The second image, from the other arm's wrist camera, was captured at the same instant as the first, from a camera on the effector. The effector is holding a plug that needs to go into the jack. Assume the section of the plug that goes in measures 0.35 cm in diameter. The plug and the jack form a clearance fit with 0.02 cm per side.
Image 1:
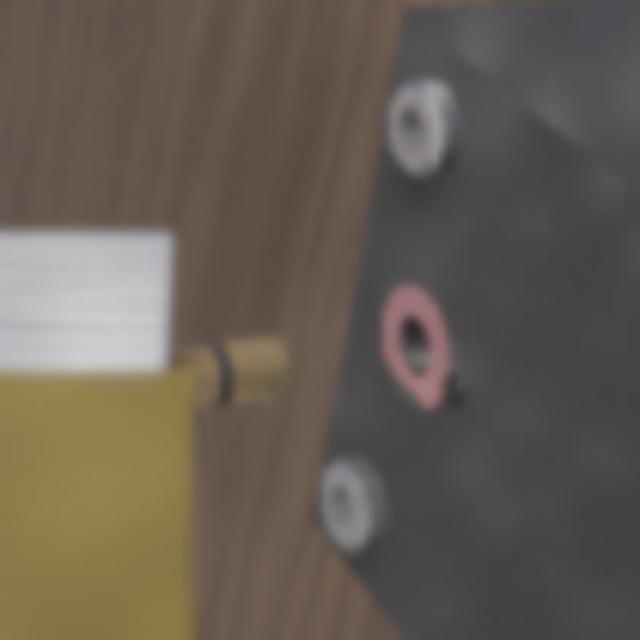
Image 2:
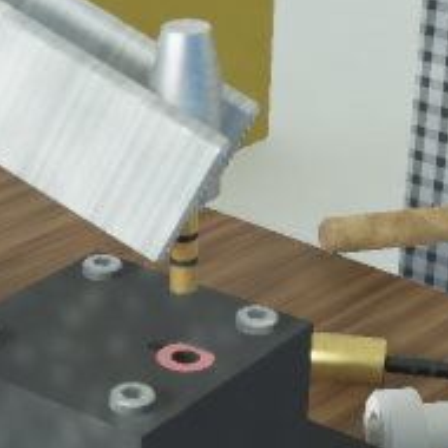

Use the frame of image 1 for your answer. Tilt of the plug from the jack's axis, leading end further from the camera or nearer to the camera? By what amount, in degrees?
Further, 0.7 degrees
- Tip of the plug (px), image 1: (283, 365)
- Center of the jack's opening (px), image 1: (415, 346)
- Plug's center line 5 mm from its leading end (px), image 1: (209, 375)
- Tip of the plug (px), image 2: (183, 291)
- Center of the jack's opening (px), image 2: (185, 357)
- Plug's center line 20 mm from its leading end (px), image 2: (184, 146)
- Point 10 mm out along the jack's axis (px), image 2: (187, 288)
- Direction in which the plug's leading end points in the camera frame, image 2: [0.04, 0.89, 0.45]
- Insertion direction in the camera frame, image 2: [0.02, 0.90, 0.43]
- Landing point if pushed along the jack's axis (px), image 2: (181, 357)
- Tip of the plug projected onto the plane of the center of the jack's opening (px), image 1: (419, 345)
